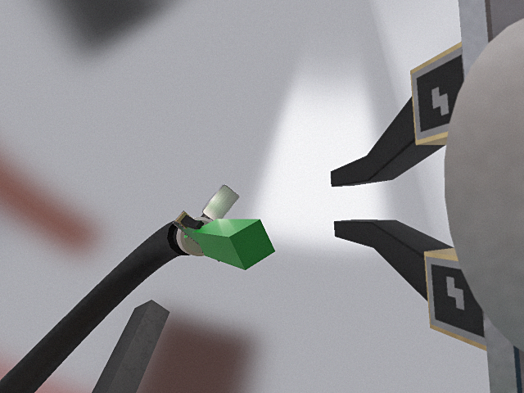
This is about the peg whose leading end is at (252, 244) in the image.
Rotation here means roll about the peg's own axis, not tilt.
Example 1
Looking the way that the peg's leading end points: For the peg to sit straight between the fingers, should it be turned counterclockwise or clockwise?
clockwise

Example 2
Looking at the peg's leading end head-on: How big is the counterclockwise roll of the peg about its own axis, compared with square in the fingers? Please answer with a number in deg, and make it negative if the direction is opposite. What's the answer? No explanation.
-22
